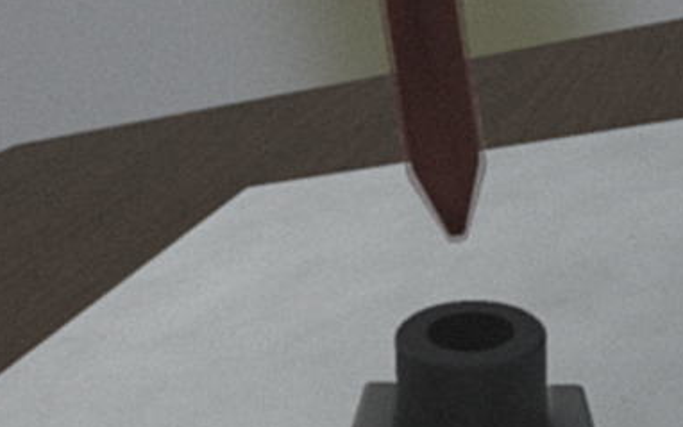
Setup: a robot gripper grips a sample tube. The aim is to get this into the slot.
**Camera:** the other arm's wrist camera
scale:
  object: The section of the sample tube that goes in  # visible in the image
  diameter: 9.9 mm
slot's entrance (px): [470, 331]
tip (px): [457, 239]
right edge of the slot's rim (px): [515, 329]
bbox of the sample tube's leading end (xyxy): [447, 236, 467, 243]
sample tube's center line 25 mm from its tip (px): [426, 40]
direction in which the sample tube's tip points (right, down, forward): [0.14, 0.98, 0.13]
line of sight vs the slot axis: 64°
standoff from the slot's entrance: 12.0 mm
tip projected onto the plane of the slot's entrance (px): [459, 329]
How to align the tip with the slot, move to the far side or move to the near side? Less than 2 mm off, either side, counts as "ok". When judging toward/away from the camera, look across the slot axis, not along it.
ok
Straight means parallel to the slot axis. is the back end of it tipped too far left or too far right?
left
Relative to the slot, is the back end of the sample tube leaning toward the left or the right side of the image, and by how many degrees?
Toward the left side, 8 degrees
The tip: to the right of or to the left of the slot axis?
left
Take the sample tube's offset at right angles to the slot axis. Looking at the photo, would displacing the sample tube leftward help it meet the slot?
No
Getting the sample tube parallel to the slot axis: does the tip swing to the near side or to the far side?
far side
